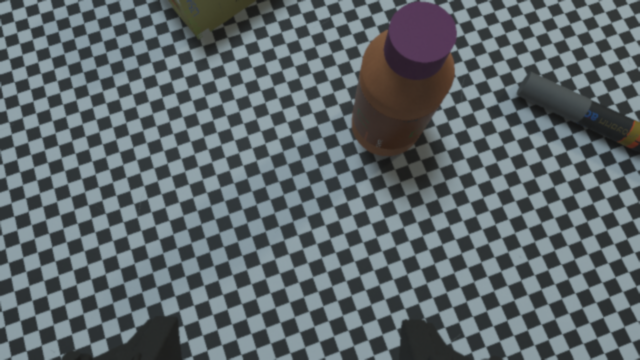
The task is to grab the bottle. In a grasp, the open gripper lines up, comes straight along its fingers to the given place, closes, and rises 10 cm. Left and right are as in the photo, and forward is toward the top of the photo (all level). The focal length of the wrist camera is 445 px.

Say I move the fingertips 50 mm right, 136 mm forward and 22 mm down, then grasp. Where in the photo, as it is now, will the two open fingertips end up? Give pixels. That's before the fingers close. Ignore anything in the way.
(330, 20) and (490, 21)

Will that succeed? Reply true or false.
true

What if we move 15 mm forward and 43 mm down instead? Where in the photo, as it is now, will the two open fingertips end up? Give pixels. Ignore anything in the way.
(214, 297) and (380, 299)

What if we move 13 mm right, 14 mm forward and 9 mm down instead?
(227, 302) and (428, 305)
